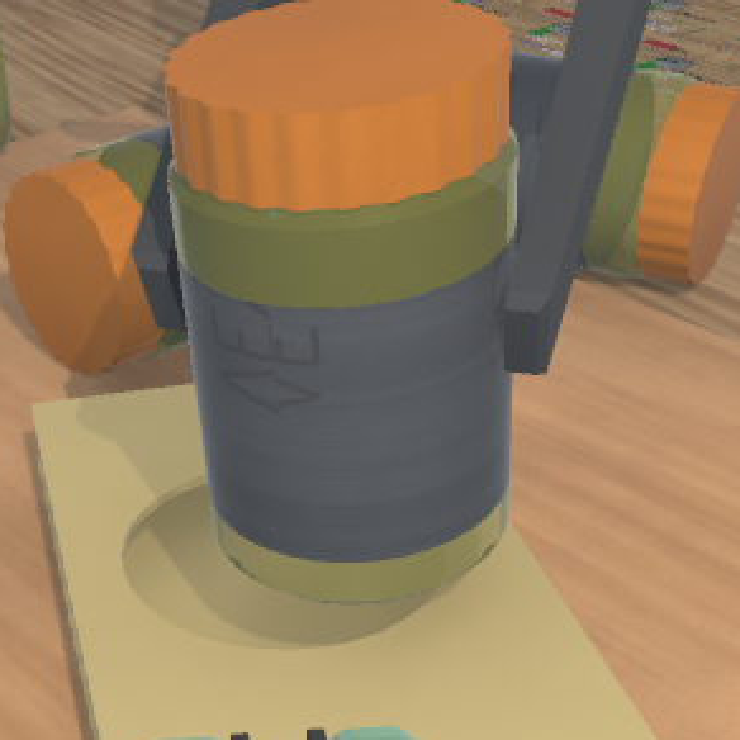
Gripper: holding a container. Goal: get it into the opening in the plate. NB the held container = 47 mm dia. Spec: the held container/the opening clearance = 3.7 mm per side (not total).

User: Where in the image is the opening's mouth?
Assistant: [283, 547]
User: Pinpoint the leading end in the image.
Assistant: [359, 519]
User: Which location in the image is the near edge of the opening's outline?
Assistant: [277, 649]
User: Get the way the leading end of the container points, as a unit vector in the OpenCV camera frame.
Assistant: [0.12, 0.77, 0.62]
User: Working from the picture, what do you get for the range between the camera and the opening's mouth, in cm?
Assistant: 24.0 cm
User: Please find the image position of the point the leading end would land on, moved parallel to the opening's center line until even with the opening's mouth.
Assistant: [358, 562]
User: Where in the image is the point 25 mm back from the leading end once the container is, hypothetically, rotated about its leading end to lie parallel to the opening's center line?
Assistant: [365, 381]
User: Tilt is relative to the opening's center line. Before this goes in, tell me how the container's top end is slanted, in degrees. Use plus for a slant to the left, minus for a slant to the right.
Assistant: +4°
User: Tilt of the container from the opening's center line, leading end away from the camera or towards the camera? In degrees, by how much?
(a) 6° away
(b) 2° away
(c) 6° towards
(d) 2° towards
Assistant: b
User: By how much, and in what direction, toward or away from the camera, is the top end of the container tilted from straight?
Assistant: 2° toward the camera
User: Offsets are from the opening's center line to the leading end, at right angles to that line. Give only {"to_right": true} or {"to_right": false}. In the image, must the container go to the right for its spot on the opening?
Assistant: {"to_right": false}
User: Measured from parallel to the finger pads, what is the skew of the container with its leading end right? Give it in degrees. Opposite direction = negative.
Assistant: 4
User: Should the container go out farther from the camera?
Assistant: Yes
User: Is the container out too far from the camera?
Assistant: No
